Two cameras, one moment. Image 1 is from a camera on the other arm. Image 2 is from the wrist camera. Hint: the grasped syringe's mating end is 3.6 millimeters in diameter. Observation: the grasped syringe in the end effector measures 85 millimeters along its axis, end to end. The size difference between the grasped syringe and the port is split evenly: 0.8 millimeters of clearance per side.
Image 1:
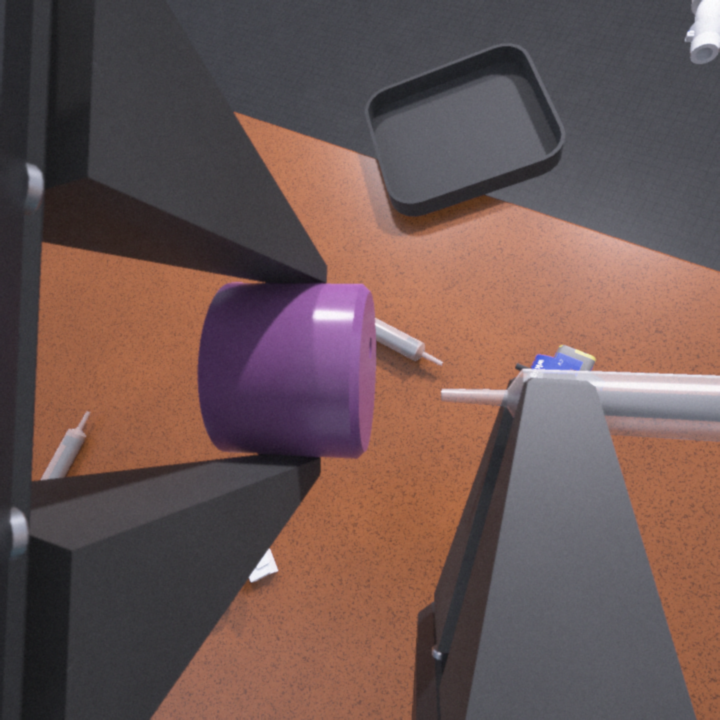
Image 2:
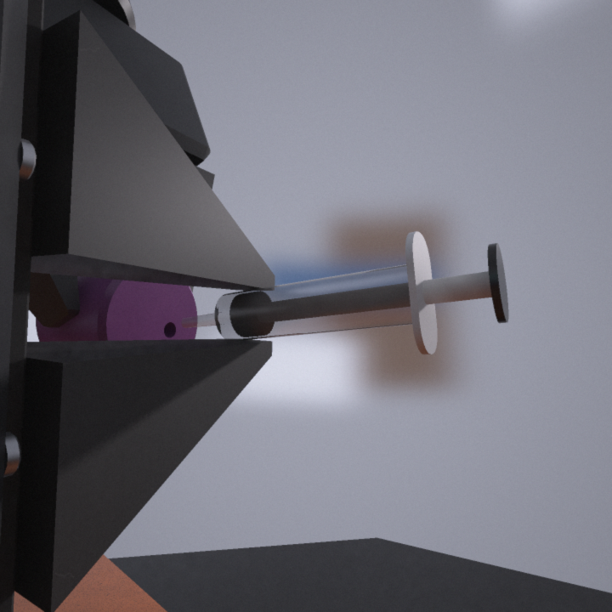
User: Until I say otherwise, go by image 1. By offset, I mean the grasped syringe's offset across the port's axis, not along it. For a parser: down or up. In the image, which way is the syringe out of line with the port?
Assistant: down
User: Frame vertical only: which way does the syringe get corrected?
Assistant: Toward the top
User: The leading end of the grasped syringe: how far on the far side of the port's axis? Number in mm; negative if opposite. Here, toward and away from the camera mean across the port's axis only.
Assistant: -3
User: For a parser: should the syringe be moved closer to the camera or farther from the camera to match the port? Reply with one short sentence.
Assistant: It should be moved farther from the camera.
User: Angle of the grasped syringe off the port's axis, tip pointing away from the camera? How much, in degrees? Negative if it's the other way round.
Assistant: 8
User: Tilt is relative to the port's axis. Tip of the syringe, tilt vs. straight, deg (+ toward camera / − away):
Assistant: -8°
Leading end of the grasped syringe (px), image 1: [442, 395]
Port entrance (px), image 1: [370, 348]
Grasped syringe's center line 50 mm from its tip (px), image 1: [693, 407]
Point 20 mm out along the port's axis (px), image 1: [457, 350]
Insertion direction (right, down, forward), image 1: [-0.99, -0.03, 0.12]
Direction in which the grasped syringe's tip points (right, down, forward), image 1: [-0.97, -0.03, 0.24]
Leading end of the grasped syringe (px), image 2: [184, 323]
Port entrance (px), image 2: [170, 330]
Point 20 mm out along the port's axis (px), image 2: [216, 333]
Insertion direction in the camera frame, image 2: [-0.87, -0.02, 0.49]
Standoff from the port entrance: 17 mm
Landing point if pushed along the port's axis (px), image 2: [145, 320]
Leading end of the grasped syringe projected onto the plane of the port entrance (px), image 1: [367, 392]
